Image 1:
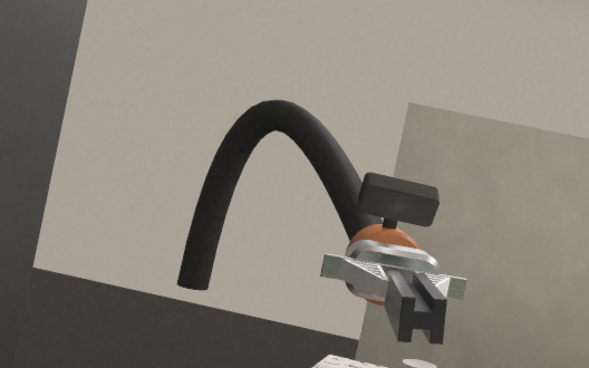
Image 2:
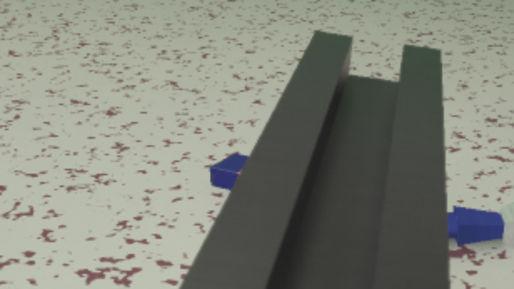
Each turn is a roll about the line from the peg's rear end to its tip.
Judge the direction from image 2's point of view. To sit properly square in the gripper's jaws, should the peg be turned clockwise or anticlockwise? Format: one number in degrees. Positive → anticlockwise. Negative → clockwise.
6.1

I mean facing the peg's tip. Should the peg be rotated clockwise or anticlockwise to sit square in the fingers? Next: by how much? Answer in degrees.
6.1° clockwise

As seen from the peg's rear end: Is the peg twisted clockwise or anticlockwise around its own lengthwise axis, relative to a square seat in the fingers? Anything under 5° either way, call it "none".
clockwise
